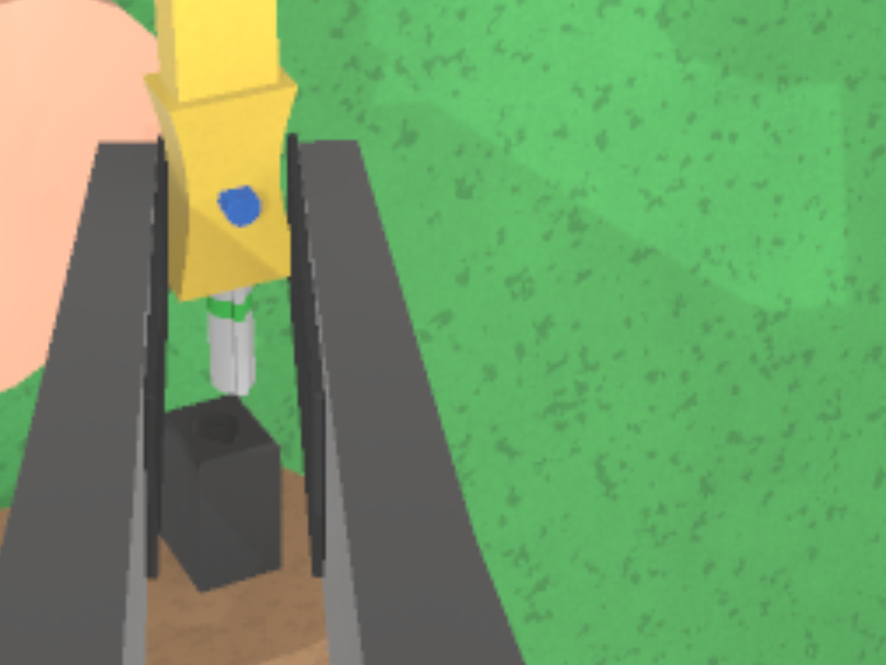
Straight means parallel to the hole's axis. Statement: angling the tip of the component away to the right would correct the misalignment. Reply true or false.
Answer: false
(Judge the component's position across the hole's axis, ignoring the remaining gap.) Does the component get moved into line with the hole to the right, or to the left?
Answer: left
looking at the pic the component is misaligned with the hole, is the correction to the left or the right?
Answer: to the left
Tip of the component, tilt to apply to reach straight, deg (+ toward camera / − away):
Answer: 2°
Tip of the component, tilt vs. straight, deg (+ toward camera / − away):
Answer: -2°
